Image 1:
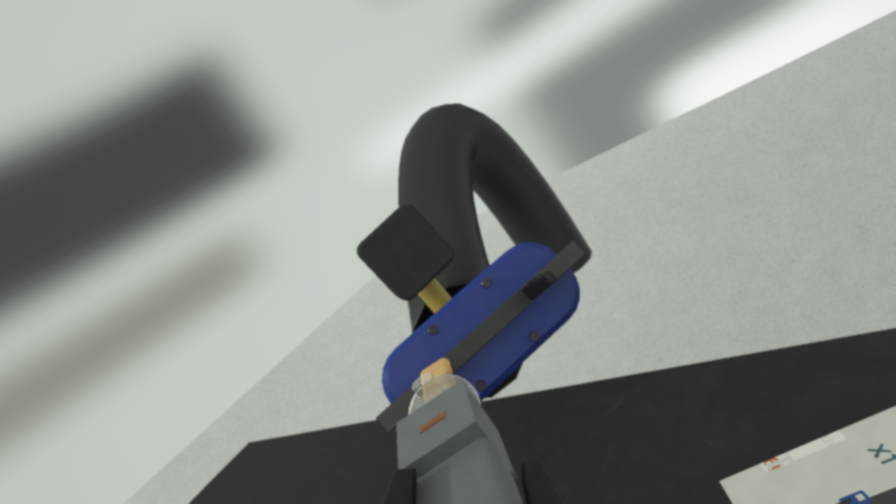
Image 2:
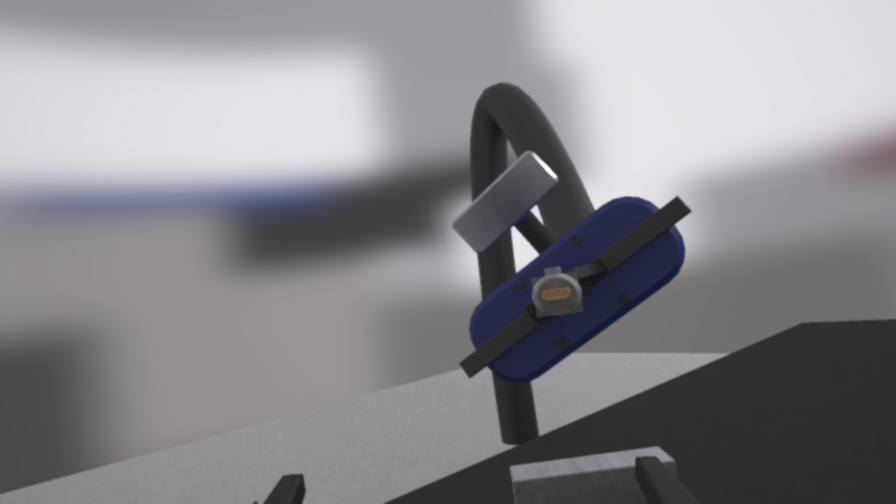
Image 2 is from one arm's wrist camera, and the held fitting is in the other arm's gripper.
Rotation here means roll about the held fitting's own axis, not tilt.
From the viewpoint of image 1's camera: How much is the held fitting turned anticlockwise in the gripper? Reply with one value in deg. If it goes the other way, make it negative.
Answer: +29
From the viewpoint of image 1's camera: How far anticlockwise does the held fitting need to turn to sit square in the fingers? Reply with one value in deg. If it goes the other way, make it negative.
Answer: -29
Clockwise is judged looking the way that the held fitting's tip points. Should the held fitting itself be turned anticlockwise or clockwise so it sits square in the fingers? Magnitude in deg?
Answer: 29 deg clockwise
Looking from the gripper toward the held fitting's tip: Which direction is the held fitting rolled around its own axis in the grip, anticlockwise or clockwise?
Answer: anticlockwise
